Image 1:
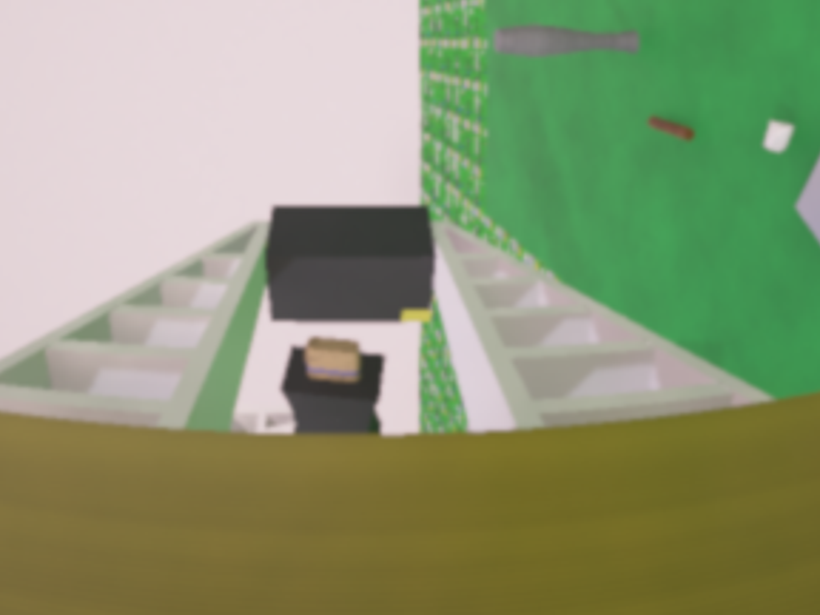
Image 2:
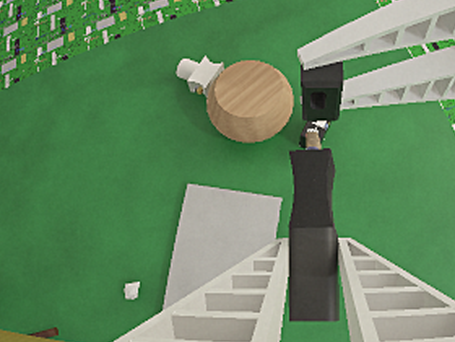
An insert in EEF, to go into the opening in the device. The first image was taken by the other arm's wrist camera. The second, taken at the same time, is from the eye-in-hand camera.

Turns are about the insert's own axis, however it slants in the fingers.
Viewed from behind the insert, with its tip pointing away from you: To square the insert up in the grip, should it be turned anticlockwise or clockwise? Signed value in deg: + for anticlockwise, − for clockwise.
-7.1
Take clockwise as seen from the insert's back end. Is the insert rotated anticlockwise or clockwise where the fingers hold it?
anticlockwise
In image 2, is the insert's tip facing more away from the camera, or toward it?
away
